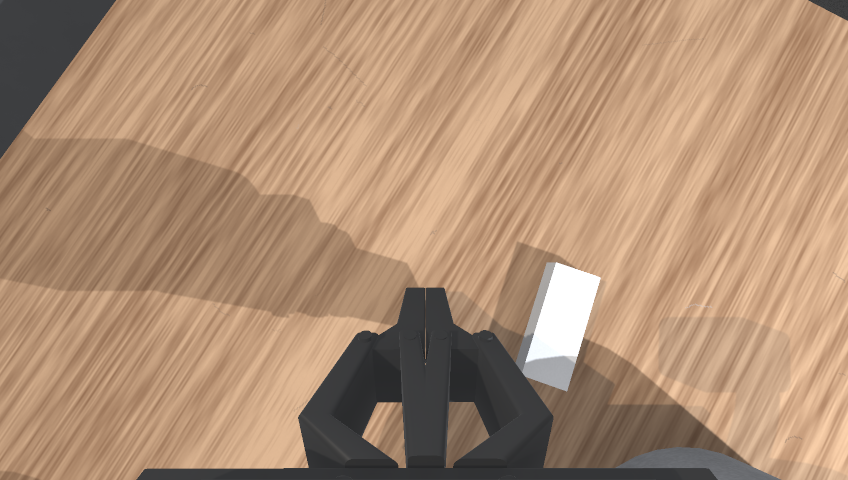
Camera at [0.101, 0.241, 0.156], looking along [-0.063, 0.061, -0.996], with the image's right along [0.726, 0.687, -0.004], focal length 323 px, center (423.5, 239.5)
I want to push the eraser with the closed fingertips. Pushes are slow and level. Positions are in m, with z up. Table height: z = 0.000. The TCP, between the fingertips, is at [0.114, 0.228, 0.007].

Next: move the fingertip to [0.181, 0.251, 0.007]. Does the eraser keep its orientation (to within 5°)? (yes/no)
no

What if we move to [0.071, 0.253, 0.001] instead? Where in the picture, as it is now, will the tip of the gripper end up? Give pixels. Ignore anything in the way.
[396, 208]
